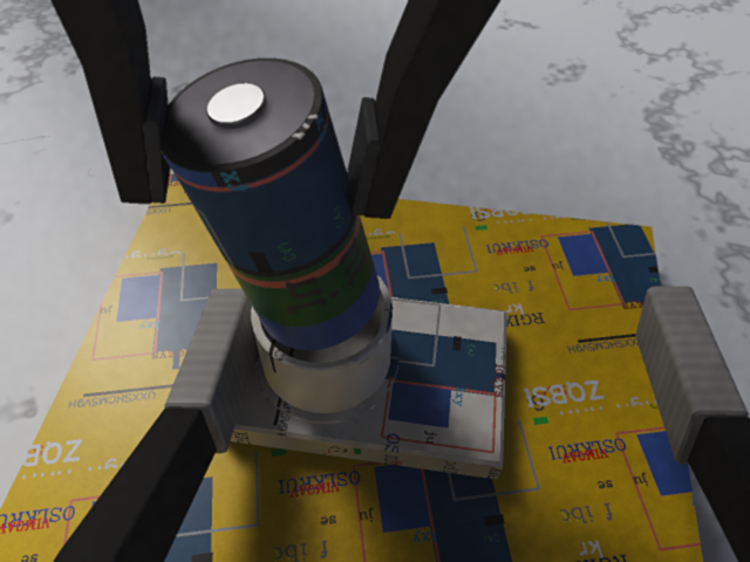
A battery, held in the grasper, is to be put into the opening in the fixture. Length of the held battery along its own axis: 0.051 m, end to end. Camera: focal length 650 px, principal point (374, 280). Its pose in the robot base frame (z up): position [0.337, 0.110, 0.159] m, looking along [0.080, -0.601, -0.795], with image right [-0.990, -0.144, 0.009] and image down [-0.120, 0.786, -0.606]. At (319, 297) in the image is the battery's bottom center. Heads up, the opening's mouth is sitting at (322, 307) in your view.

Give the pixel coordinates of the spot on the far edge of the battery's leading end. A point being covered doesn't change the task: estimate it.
(315, 251)

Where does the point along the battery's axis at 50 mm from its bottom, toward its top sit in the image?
(238, 109)

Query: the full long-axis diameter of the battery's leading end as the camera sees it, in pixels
123 px

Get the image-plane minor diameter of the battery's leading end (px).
96 px

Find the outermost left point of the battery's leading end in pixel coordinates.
(260, 310)

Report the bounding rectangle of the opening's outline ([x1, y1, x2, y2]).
[259, 259, 385, 362]

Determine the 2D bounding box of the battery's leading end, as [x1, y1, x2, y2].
[260, 249, 380, 350]

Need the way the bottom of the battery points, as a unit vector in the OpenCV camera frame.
[0.18, 0.59, 0.79]

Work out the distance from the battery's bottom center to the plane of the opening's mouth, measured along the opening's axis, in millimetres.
3.5 mm

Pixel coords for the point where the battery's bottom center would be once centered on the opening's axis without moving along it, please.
(321, 298)

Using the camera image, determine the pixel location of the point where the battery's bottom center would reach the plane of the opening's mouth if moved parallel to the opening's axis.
(320, 306)

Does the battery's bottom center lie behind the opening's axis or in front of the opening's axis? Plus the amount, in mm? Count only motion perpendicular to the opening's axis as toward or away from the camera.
Behind, 0.3 mm

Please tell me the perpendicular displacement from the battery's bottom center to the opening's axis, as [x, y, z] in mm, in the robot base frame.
[-0.4, 0.2, 0.0]

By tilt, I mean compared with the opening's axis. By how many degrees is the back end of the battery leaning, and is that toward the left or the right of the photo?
11°, toward the left.

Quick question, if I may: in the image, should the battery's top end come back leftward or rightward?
It should come back 11° rightward.

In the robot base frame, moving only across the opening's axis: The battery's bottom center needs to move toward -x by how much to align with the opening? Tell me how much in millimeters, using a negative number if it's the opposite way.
0.4

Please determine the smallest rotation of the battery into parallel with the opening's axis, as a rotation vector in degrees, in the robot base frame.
[2, -10, 0]

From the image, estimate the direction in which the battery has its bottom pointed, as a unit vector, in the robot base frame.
[-0.18, -0.04, -0.98]
